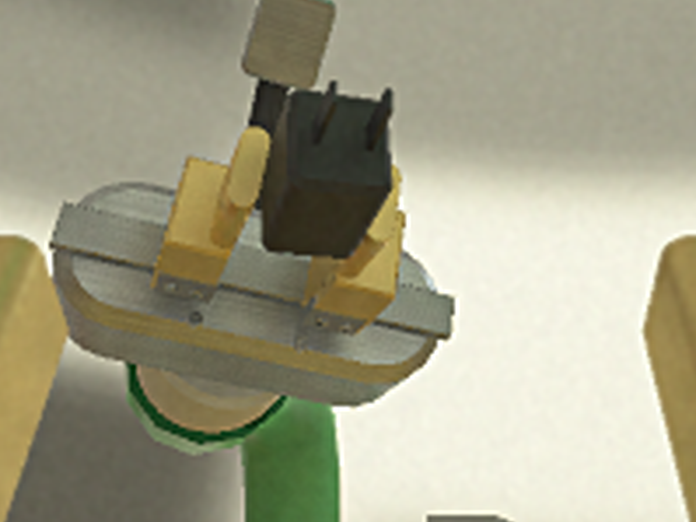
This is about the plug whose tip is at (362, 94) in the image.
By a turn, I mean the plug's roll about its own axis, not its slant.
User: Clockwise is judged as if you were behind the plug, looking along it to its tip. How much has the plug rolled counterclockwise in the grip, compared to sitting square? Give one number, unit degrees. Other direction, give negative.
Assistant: -9.0
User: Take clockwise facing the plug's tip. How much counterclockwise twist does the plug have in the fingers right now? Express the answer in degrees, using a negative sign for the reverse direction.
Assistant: +9.0
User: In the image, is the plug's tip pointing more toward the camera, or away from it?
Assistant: Toward
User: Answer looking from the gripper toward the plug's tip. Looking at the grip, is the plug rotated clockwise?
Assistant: Yes
